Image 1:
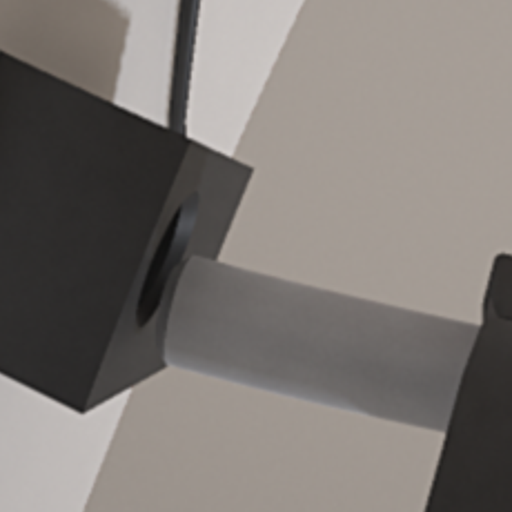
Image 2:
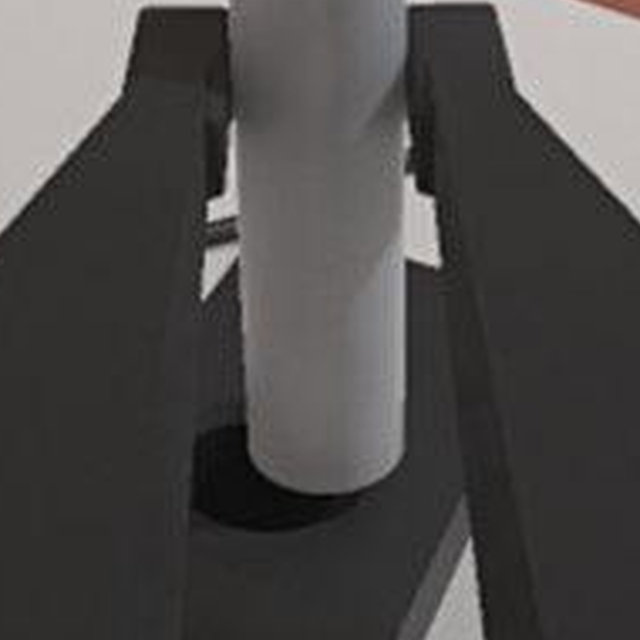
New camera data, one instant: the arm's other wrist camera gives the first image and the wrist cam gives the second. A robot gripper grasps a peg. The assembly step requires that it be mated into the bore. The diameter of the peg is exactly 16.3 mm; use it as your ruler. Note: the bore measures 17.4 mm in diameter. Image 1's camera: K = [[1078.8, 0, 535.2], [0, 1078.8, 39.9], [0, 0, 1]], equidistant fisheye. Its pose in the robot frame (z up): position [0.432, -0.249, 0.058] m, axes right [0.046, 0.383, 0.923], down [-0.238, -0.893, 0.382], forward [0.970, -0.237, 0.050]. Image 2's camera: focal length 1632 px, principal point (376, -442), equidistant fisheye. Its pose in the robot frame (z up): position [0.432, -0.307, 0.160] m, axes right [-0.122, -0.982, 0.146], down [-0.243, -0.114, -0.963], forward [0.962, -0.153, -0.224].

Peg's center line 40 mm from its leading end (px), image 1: (441, 374)
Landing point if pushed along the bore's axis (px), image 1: (155, 300)
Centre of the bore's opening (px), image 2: (259, 464)
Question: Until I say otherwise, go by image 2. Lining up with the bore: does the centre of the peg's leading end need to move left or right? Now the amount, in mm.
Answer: Left, 7 mm
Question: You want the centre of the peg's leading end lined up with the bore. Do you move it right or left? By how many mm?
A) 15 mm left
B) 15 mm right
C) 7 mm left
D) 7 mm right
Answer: C
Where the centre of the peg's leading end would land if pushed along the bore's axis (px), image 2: (324, 469)
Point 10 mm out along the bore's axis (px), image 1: (232, 288)
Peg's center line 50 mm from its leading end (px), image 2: (318, 62)
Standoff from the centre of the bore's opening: 2 mm
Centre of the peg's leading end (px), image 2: (326, 456)
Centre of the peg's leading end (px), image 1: (167, 306)
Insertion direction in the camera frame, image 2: [-0.15, 0.96, 0.22]
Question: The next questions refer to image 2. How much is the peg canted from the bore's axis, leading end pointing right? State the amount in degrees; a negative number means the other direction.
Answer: 9
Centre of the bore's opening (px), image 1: (167, 259)
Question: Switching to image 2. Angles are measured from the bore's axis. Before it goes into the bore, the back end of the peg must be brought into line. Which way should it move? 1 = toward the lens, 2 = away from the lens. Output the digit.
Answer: 1
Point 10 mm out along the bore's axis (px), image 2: (269, 400)
